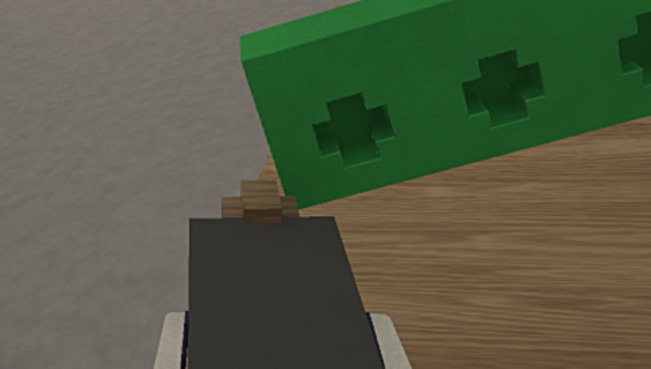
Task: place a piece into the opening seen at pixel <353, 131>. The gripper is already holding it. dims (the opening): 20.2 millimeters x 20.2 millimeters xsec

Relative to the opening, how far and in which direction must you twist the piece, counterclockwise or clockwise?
Twist it 18° counterclockwise.
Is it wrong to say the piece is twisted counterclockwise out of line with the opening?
Yes
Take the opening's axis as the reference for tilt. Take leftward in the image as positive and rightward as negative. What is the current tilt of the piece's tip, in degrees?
3°
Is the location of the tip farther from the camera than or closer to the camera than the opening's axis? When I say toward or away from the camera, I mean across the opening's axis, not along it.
Farther
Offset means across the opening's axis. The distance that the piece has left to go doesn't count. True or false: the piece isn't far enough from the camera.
False
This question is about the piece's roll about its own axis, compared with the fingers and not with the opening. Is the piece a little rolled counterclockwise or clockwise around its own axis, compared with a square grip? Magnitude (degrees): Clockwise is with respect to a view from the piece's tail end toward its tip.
0°
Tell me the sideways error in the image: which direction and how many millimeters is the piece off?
Left, 29.4 mm
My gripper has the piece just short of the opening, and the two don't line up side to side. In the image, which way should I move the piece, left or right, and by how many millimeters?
Right, 29.4 mm
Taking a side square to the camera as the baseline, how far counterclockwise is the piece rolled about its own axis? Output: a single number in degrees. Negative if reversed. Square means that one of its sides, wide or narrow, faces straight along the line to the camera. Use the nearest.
-9
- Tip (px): [257, 210]
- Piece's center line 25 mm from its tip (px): [266, 268]
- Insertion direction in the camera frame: [0.00, -0.34, 0.94]
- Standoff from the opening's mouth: 5.0 mm
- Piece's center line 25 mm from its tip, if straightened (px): [261, 268]
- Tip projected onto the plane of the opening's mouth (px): [256, 200]
